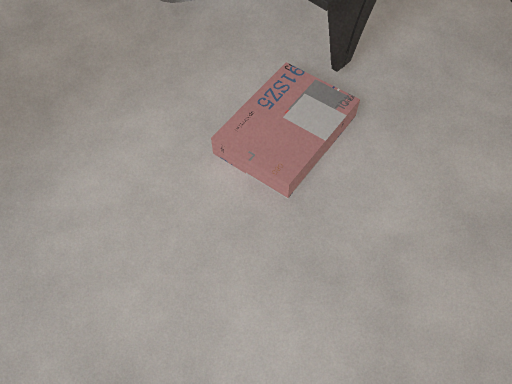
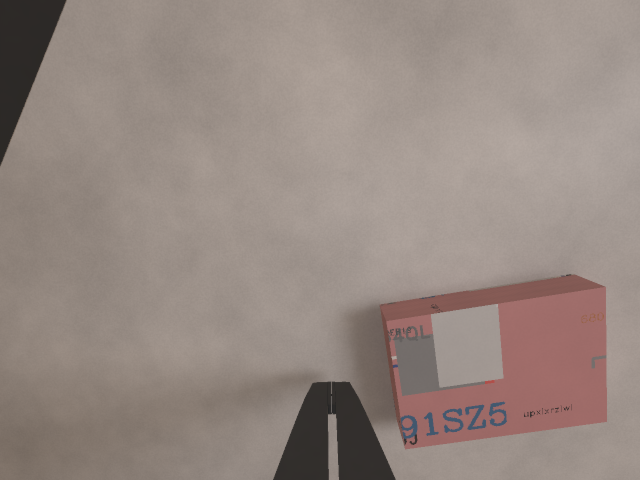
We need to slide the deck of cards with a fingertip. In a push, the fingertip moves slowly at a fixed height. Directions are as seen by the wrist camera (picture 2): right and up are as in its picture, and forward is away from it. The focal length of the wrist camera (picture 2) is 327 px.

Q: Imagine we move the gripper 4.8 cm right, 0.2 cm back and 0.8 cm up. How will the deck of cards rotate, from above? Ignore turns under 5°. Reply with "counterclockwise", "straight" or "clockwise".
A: straight

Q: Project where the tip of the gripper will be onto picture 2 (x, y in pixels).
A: [438, 370]

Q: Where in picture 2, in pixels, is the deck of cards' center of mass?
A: [489, 361]
